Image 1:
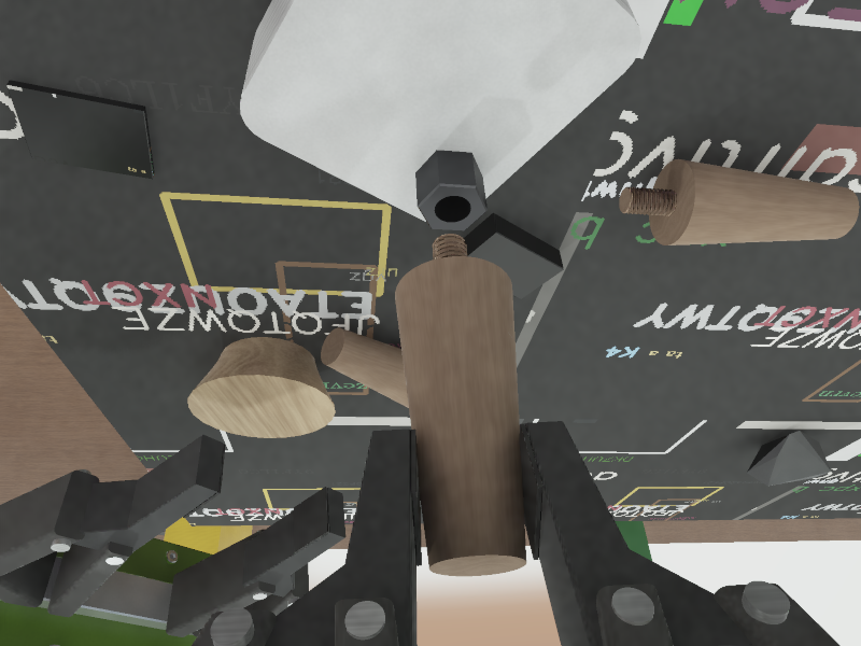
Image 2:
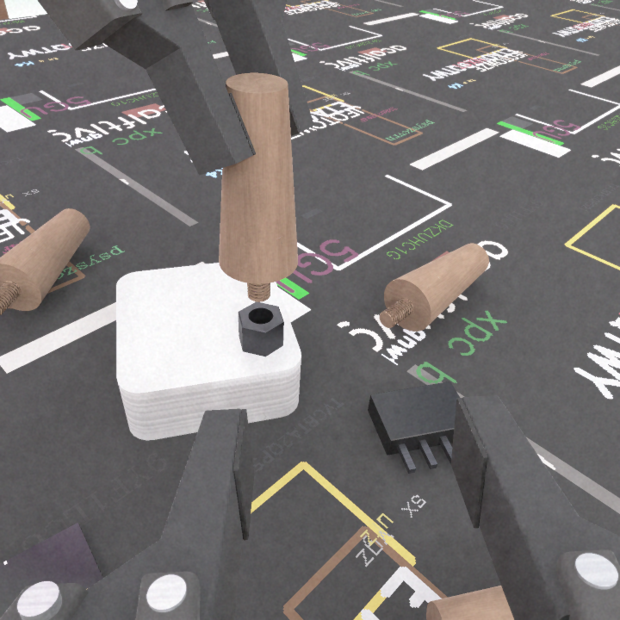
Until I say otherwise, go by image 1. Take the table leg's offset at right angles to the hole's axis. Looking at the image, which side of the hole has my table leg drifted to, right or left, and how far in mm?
Left, 1.6 mm
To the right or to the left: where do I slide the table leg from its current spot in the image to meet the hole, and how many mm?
To the right, 1.6 mm
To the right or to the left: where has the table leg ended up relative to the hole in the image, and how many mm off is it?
To the left, 1.6 mm
